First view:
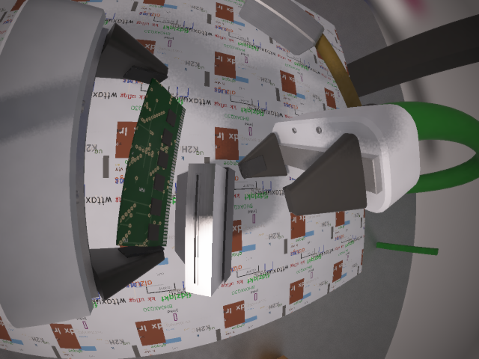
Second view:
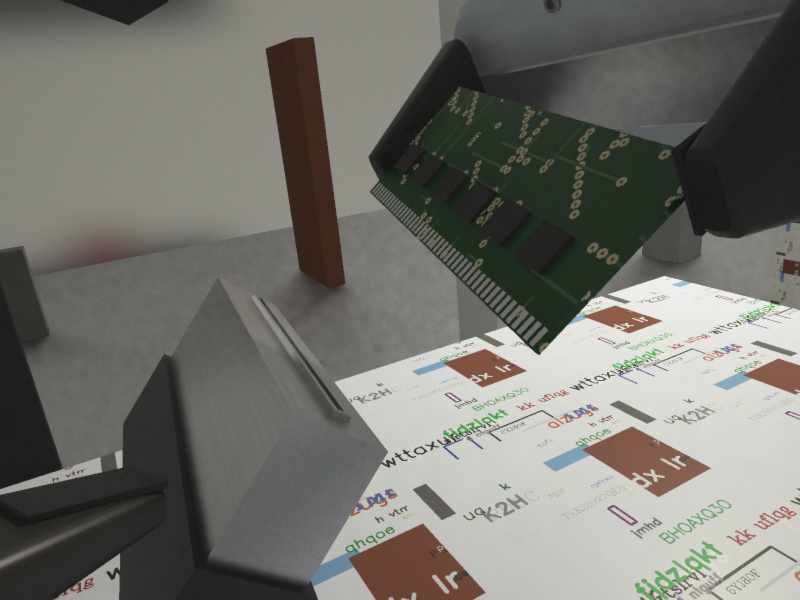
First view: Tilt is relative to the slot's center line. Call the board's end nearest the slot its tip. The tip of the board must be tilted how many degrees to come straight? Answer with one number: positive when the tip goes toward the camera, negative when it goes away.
-6°
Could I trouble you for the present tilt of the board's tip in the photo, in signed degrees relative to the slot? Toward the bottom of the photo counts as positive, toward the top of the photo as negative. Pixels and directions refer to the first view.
+11°
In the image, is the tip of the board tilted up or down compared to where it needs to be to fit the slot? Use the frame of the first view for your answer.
down
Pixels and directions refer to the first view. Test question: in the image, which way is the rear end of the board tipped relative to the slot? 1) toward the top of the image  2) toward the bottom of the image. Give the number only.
1
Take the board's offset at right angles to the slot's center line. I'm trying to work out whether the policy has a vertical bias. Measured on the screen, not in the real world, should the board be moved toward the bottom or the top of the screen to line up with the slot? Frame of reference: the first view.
Bottom
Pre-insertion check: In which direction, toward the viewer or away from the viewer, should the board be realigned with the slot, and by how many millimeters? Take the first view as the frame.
Away from the viewer, 5.6 mm
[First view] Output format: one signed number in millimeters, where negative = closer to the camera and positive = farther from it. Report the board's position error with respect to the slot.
-5.6
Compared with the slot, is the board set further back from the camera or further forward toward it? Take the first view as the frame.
Further forward
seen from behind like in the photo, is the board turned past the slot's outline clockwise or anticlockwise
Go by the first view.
anticlockwise
